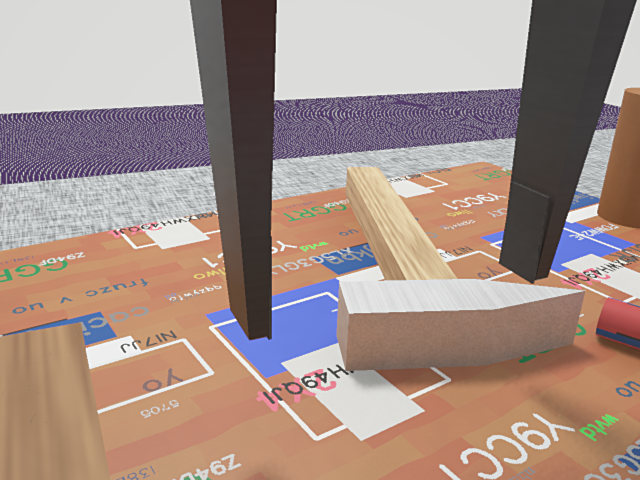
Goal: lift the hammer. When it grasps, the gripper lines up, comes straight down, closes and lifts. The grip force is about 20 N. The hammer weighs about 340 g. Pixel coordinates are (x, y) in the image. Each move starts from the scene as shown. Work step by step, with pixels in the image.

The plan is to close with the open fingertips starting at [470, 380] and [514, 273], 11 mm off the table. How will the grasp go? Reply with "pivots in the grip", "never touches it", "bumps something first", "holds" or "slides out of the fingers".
Way in: clear.
The fingers overlap it by 12 mm from their tips.
Width at the pads: 30 mm
Once gripped, the pads press on it about 15° from head-on.
Weight: about 340 g
Center of mass: [432, 308], 23 mm horizontally from the middle of where it's gripped
The pads can hold that.
Answer: holds

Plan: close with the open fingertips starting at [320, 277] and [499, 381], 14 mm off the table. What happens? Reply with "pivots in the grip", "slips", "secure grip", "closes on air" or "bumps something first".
Way in: clear.
The fingers overlap it by 10 mm from their tips.
Width at the pads: 36 mm
Once gripped, the pads press on it head-on.
Weight: about 340 g
Center of mass: [432, 308], 21 mm horizontally from the middle of where it's gripped
The pads can hold that.
Answer: secure grip

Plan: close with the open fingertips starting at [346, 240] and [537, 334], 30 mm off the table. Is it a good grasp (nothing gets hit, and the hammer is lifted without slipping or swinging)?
Way in: clear.
Between the pads: nothing. They close 6 mm short of it.
Answer: No.
